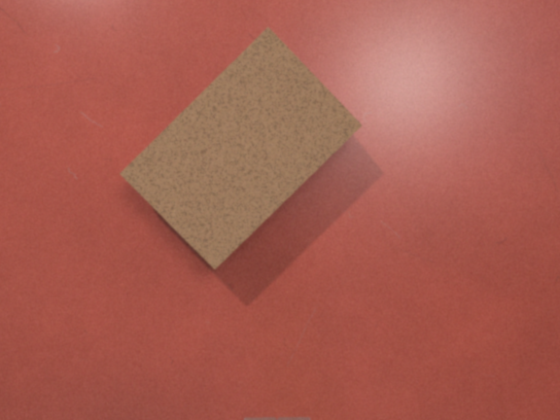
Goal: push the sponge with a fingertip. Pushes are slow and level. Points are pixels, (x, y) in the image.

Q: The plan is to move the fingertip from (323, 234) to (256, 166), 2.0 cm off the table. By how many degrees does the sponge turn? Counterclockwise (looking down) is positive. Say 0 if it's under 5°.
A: 0
